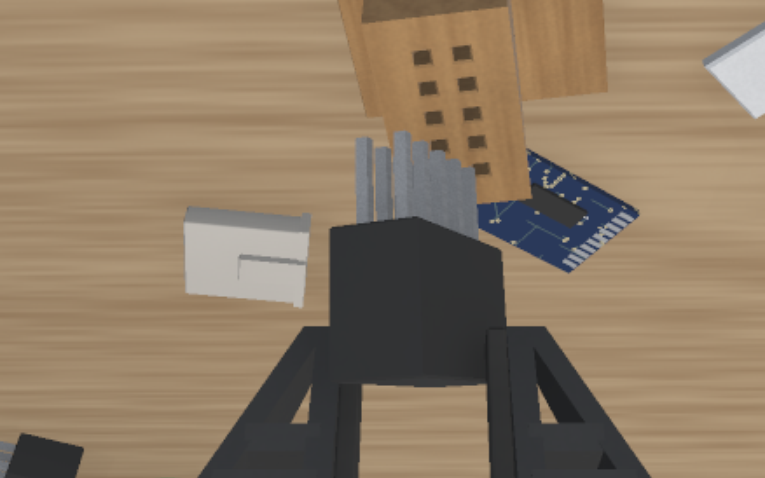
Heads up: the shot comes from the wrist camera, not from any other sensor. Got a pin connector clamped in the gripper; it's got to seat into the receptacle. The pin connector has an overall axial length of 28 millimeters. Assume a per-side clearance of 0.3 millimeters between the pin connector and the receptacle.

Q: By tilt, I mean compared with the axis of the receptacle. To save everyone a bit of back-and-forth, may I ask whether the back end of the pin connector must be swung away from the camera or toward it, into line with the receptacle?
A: Toward
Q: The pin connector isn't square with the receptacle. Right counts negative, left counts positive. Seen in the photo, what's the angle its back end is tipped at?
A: -2°
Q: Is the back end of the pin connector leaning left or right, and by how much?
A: Right, 2°
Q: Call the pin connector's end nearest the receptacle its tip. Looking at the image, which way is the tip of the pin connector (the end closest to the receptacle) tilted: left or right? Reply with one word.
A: left
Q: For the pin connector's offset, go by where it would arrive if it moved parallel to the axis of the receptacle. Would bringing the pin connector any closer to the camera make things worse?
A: No
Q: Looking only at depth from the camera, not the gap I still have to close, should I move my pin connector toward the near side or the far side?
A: Toward the near side.
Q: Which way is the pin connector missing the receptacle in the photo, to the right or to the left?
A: It's missing it to the left.
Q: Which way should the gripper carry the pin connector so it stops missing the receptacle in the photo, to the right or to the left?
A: It should carry it to the right.
